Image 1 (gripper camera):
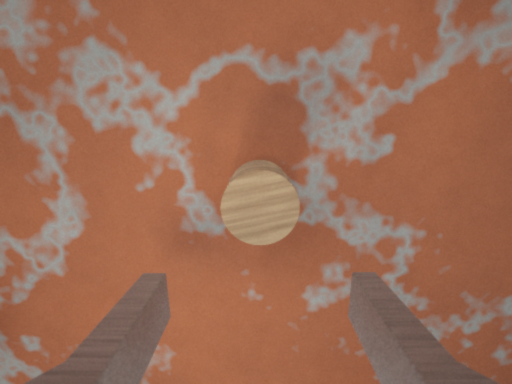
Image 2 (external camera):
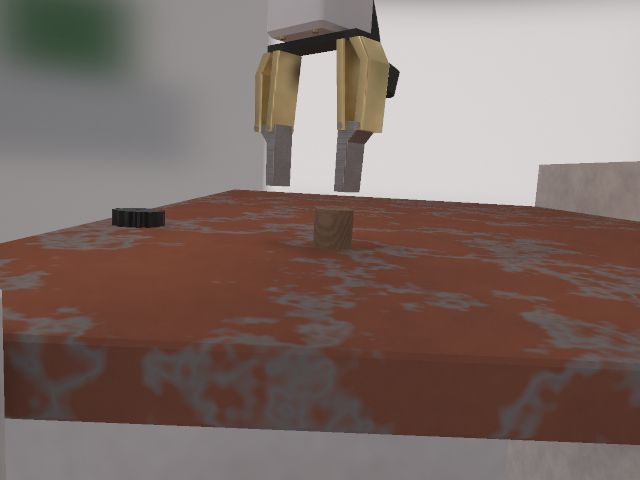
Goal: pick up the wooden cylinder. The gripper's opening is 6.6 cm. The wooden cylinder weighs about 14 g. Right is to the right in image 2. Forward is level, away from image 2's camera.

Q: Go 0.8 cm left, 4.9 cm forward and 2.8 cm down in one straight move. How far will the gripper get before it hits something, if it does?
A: About 3.2 cm
